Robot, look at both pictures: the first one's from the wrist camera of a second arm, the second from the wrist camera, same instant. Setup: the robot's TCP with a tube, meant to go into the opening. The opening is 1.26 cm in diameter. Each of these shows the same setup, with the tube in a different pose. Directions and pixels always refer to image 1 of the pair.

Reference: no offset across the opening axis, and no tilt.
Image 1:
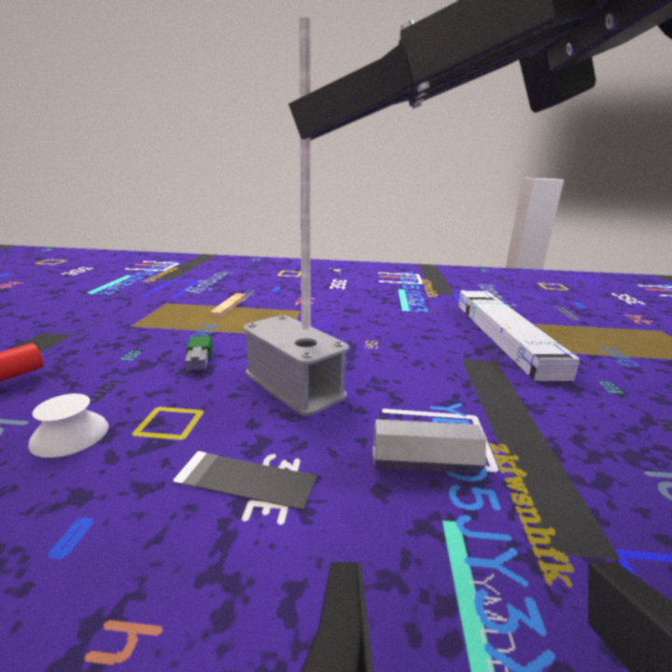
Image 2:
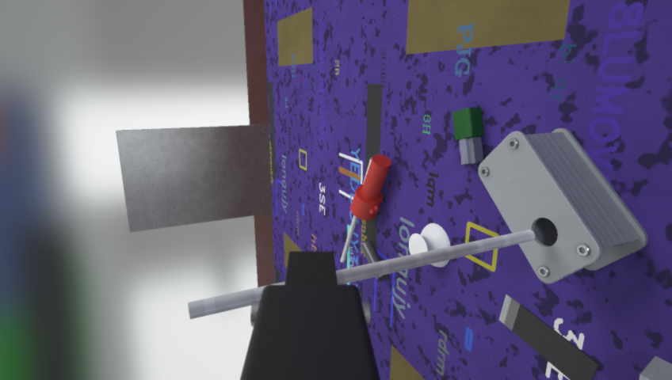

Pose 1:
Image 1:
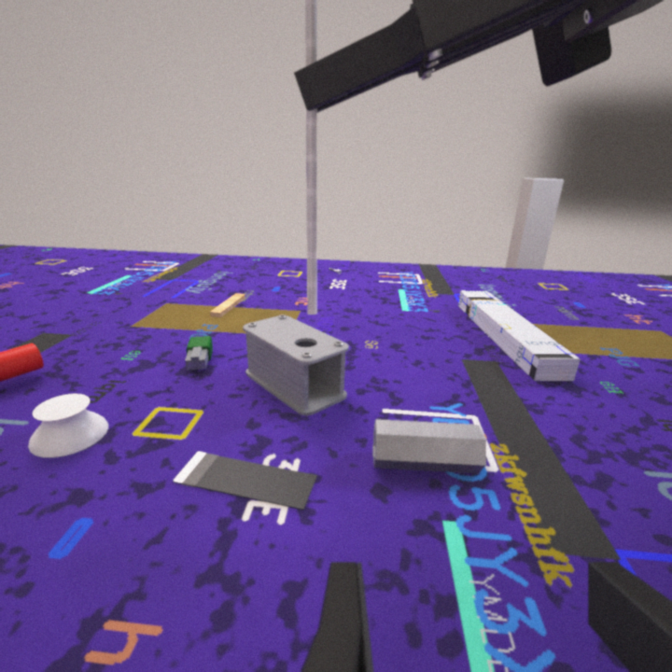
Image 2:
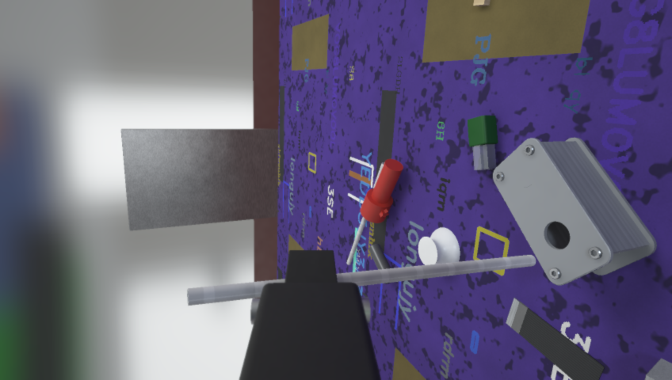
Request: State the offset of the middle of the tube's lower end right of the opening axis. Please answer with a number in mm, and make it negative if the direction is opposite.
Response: +3.2

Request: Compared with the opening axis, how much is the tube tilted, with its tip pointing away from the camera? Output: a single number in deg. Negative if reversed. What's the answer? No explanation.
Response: -4
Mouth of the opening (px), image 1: (305, 342)
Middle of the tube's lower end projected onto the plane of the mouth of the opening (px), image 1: (311, 348)

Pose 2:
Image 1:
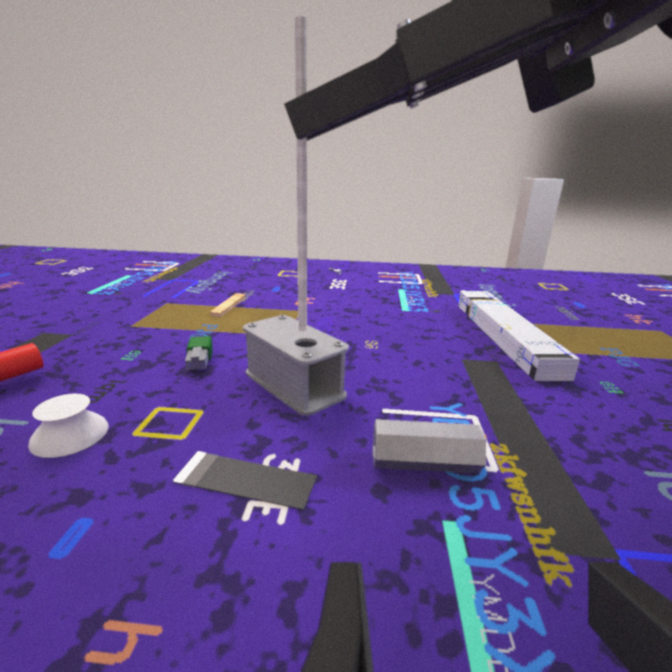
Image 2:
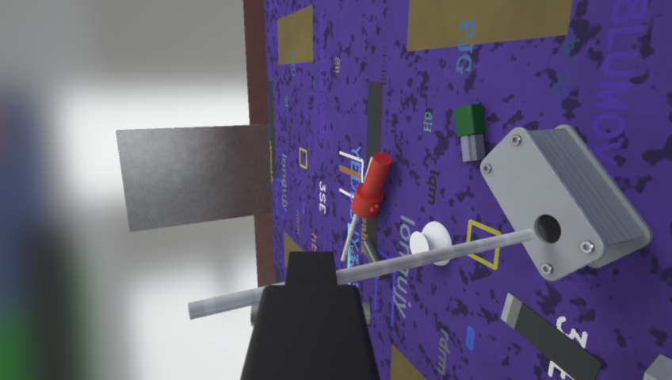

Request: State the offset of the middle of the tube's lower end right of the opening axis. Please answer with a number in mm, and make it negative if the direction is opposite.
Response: -1.6

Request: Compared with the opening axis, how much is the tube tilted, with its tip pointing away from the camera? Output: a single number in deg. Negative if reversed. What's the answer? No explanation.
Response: 0
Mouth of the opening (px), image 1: (305, 342)
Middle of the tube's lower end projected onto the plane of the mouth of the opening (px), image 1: (302, 343)
